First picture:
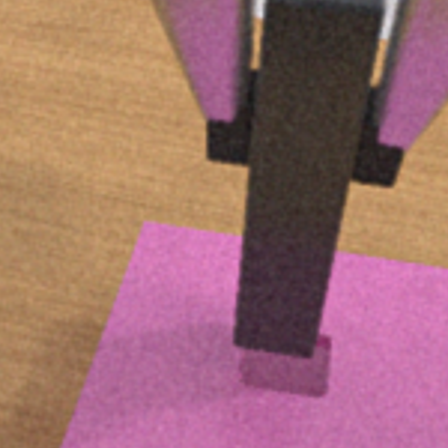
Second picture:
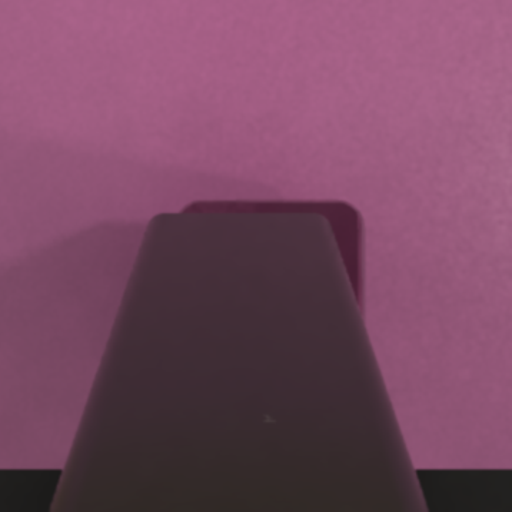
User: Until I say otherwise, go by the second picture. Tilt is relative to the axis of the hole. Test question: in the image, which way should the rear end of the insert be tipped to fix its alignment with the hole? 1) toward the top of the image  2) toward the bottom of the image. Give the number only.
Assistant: 1
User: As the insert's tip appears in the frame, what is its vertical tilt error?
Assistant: Tip tilted up
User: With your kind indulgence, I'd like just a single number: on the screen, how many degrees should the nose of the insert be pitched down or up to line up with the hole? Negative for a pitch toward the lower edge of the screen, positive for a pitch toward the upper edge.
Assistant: -3°
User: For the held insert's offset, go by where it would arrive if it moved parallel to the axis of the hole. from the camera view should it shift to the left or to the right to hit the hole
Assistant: to the right
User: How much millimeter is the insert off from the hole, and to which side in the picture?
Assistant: 4 mm to the left
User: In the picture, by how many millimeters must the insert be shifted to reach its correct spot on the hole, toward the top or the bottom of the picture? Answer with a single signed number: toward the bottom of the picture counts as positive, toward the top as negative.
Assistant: +2 mm
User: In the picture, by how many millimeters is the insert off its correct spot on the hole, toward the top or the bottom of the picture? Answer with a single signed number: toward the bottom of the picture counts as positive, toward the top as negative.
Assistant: -2 mm
